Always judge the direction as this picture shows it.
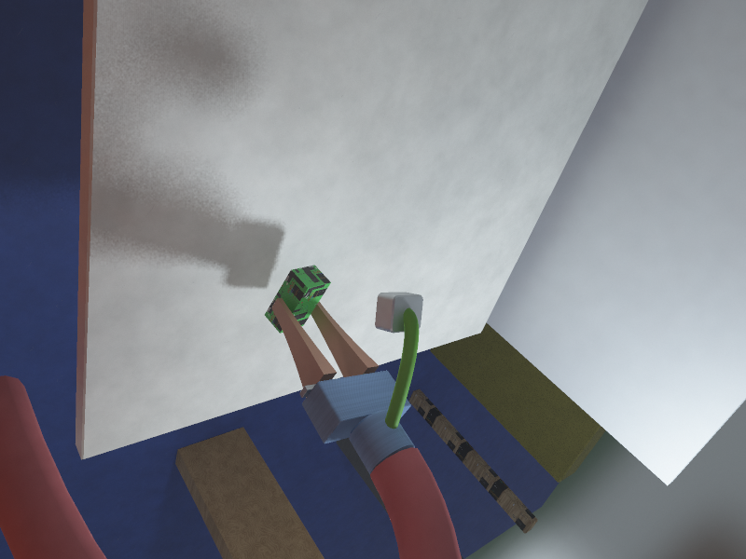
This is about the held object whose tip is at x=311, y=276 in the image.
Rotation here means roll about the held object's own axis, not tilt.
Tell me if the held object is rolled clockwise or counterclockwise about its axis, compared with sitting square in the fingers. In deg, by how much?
Counterclockwise, 13°

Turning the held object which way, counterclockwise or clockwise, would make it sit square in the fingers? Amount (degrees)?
Clockwise, 13°
